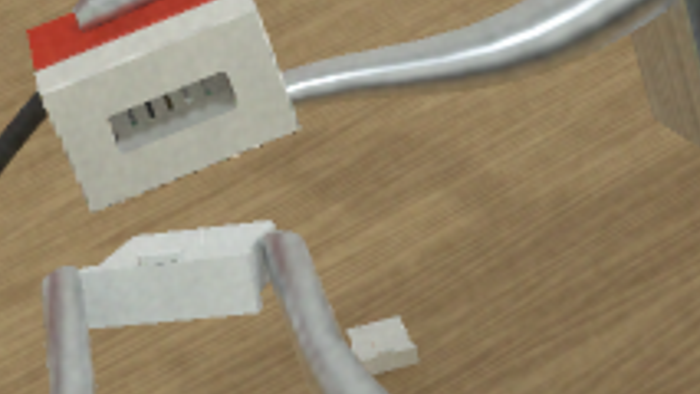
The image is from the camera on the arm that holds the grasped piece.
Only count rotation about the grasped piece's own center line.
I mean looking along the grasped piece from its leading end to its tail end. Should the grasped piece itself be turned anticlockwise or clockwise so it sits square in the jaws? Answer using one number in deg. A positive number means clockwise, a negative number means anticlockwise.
-1
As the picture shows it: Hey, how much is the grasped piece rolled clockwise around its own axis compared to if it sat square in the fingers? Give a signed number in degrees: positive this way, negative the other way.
-1
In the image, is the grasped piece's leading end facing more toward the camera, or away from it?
away
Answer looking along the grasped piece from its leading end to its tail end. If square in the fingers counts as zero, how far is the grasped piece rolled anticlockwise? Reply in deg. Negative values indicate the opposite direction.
-1
